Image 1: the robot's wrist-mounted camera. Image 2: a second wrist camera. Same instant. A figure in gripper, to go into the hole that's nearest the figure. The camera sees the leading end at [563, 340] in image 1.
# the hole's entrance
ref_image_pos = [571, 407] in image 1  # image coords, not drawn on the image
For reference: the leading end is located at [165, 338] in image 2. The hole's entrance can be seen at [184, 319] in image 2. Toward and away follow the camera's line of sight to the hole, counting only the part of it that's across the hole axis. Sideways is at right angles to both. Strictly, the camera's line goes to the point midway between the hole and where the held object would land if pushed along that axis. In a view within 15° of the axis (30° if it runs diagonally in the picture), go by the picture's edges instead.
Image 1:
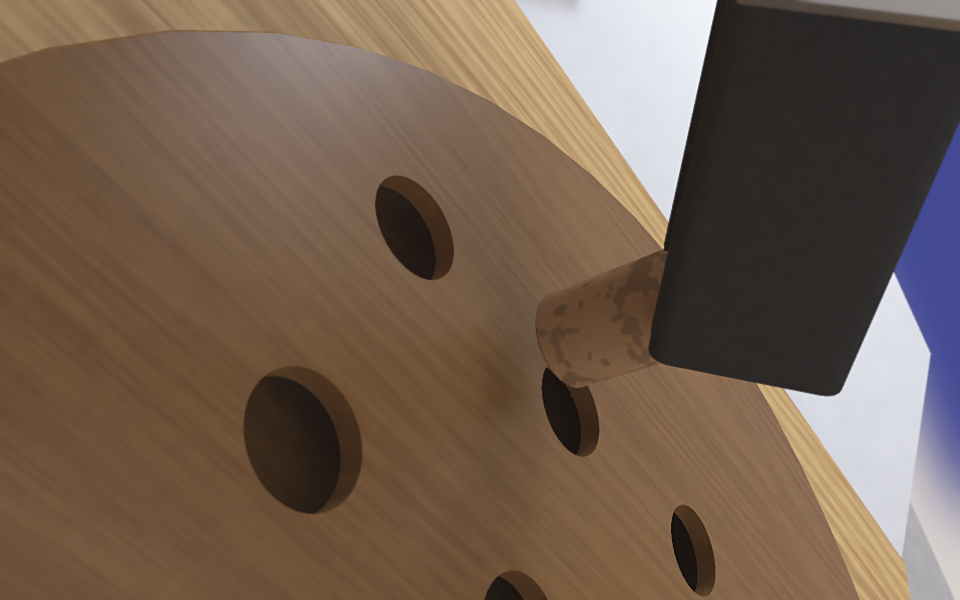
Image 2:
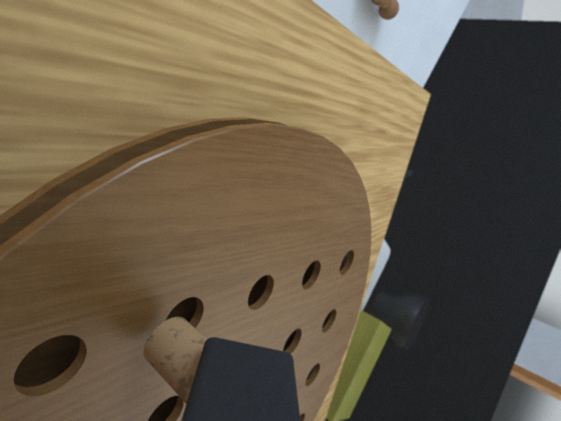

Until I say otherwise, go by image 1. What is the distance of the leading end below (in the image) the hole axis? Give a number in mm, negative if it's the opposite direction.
-8.9
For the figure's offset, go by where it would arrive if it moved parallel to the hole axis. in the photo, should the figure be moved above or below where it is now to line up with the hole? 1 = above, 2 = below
2
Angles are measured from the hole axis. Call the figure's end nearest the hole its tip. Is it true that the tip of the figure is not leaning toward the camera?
Yes
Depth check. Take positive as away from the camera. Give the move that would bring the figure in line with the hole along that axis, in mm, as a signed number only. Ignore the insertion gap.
+5.5
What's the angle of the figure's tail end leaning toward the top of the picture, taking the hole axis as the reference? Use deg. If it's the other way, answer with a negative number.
-2
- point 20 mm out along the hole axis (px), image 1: [701, 363]
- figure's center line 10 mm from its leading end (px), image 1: [627, 318]
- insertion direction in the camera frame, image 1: [-0.77, 0.35, 0.54]
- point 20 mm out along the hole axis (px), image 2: [232, 357]
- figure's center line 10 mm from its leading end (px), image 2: [189, 361]
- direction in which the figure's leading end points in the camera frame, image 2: [-0.75, -0.38, 0.54]
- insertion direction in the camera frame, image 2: [-0.76, -0.33, 0.56]
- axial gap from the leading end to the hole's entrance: 5.5 mm
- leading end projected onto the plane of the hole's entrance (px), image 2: [153, 327]
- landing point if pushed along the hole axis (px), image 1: [530, 353]
